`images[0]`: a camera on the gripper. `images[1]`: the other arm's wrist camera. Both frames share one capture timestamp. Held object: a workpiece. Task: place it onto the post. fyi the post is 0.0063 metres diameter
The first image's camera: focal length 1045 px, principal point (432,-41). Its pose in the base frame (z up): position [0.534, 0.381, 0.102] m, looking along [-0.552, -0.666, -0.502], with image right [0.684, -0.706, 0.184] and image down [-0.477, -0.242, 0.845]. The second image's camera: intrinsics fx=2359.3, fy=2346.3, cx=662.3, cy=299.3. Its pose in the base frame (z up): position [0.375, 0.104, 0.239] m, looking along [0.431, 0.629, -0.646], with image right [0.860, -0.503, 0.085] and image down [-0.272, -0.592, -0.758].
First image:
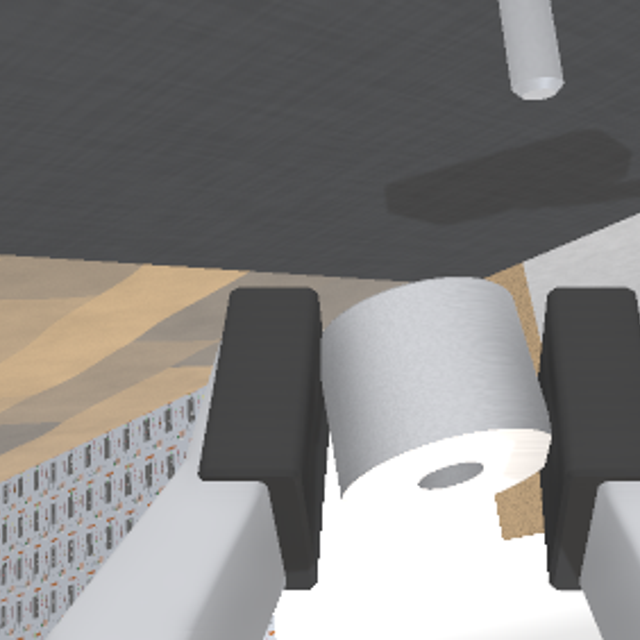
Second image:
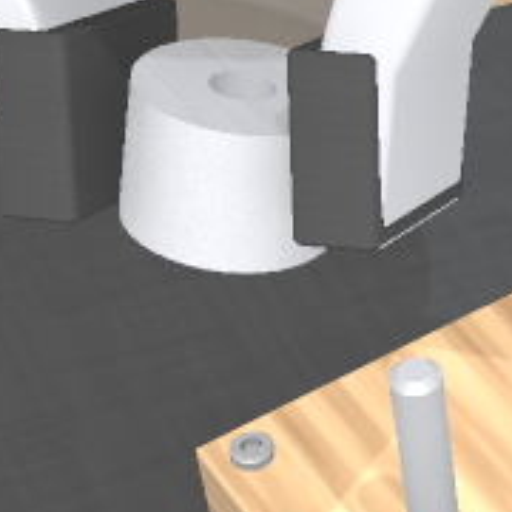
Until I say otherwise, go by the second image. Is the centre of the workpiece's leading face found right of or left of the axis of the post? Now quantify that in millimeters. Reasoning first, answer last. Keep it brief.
Leading end at (227,220), post at (414,370)
Gap along the axis ≈ 24.2 mm
Pushed straight on, it lands at (257,374)
Its miss has a component of 155.4 px left
Scale that way ≈ 8.77 px/mm
Offset = 155.4 / 8.77 = 17.7 mm
Final answer: Left, 17.7 mm
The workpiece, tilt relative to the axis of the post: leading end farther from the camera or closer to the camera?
Closer
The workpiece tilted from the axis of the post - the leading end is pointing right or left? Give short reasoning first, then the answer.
Leading end at (227,220)
10 mm back along its center line: (236,139)
If it were straight, that would be at (213,151)
The difference has a component of 24.2 px right
At about 9.62 px/mm, that's 24.2 / 9.62 = 2.5 mm
Its back end leans asin(2.5 / 10) = 14° that way, so its leading end points left
Final answer: Left
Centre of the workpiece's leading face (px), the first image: (416,326)
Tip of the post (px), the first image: (539,94)
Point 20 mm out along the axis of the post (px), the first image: (565,265)
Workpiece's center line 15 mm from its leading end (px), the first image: (448,462)
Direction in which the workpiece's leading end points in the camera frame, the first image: [-0.23, -0.71, 0.66]
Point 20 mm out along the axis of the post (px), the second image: (398,244)
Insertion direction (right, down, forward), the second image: [0.02, 0.71, 0.70]
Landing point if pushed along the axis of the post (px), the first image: (396,121)
